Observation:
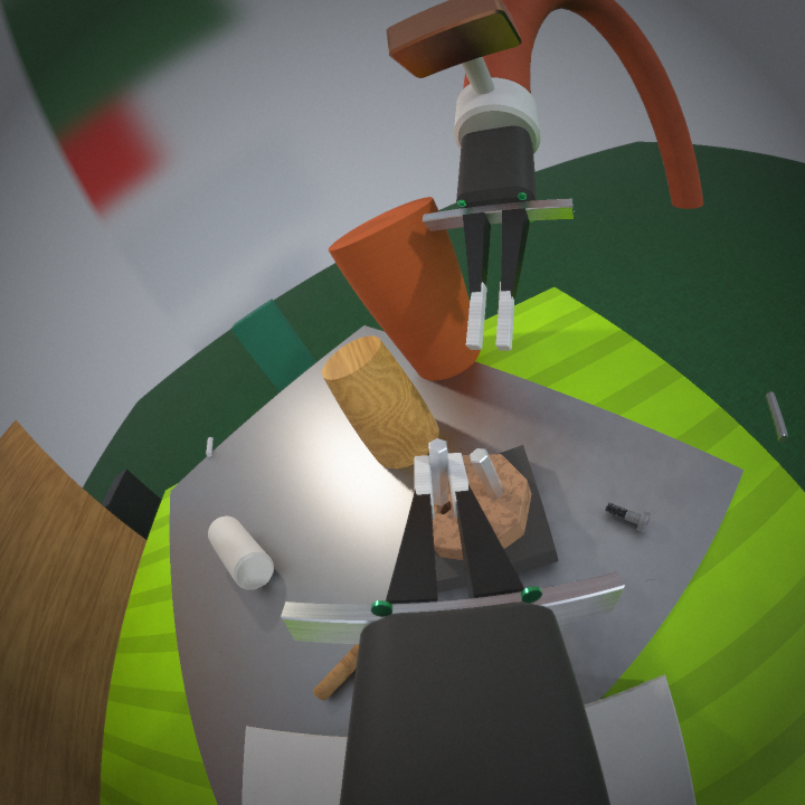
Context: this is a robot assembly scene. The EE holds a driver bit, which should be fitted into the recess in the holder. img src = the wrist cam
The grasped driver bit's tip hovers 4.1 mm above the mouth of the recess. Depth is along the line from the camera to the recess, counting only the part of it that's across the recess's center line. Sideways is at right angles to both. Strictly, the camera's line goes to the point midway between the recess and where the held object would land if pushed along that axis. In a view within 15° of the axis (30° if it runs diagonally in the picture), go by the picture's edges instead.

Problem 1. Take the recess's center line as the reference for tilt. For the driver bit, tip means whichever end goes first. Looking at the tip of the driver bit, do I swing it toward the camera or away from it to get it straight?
Toward
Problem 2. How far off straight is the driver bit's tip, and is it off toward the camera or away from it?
9°, away from the camera
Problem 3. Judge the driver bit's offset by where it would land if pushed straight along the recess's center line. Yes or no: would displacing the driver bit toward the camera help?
Yes
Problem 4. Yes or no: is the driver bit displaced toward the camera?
No
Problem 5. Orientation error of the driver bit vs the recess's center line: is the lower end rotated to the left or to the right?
left
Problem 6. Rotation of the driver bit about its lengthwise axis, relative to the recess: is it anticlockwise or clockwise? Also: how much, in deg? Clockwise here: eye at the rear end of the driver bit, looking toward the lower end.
0°
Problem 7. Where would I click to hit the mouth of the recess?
x=443, y=507
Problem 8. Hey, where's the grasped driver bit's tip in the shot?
x=440, y=499
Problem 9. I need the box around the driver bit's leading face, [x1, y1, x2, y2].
[433, 493, 447, 505]
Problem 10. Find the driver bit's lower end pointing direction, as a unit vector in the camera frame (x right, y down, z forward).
[0.10, 0.77, 0.63]
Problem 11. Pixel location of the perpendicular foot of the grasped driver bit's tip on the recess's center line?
x=440, y=502
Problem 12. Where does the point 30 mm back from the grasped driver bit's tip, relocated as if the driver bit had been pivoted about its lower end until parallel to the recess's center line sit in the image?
x=413, y=461
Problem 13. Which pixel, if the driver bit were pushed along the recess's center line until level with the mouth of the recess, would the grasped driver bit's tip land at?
x=443, y=504
